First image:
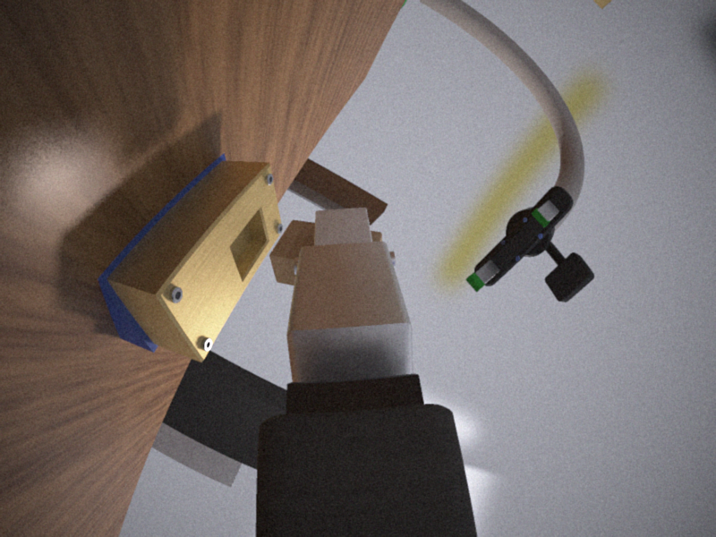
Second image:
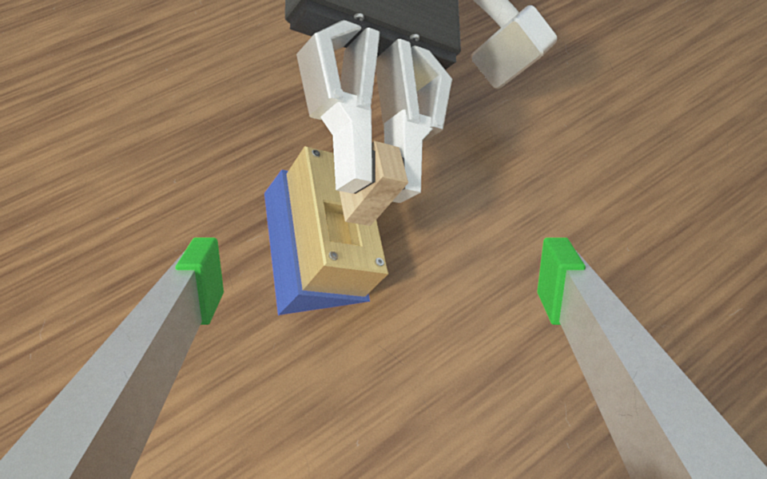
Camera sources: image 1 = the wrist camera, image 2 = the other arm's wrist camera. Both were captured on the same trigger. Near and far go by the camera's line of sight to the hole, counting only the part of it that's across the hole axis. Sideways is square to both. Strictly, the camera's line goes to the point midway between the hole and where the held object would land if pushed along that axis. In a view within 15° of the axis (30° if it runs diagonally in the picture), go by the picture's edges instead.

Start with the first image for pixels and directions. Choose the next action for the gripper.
It's lined up and straight, so guide it straight in.

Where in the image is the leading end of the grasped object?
[283, 250]

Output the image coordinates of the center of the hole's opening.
[251, 243]

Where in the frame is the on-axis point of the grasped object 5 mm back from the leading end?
[294, 252]

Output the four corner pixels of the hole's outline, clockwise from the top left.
[260, 208], [268, 240], [242, 279], [231, 247]

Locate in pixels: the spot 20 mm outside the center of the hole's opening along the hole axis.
[294, 250]

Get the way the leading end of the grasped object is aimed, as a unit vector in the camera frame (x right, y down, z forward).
[-0.97, -0.16, 0.19]

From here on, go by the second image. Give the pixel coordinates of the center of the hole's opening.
[342, 222]

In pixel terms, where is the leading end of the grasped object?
[353, 207]

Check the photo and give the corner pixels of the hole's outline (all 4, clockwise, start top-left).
[324, 200], [353, 206], [361, 244], [331, 240]

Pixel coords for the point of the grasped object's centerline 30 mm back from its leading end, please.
[382, 172]

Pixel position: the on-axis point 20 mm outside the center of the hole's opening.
[360, 201]

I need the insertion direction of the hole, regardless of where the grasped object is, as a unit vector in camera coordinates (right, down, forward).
[-0.50, 0.53, 0.69]

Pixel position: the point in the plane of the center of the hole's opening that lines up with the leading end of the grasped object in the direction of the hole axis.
[340, 222]

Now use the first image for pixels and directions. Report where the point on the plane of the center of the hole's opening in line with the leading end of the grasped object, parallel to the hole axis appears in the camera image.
[252, 245]

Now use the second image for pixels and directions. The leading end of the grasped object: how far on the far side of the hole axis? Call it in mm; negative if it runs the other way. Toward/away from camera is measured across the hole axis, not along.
-0.9
